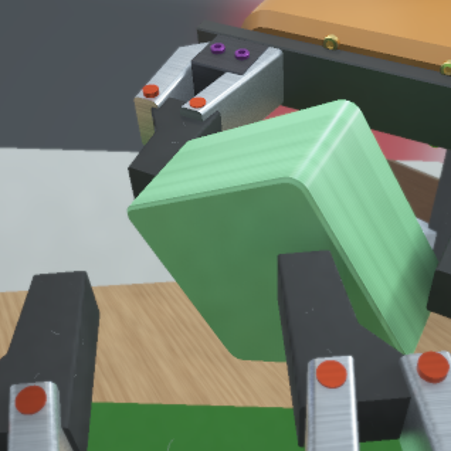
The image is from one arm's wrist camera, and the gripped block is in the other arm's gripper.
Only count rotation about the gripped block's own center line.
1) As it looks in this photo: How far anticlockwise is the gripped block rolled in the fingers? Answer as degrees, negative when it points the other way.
+31

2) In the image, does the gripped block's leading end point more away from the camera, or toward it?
toward

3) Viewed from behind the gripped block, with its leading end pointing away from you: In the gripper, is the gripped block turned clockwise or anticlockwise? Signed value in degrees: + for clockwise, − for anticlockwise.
+31
